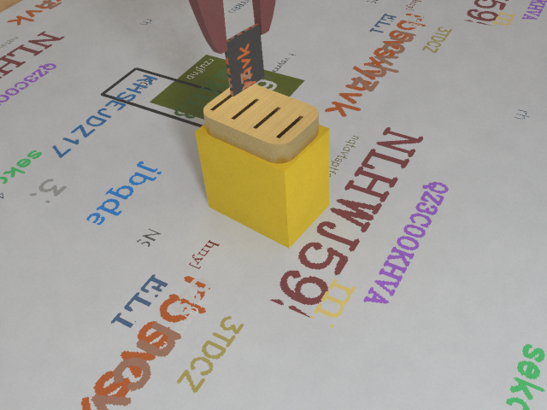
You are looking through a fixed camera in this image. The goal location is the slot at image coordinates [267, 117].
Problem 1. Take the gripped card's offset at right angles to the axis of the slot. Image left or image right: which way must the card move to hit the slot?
Image right
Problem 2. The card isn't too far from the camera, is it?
No, it isn't.
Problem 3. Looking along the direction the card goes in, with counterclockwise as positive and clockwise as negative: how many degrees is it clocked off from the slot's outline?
-7°
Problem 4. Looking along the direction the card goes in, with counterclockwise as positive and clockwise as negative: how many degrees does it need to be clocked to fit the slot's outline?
7°
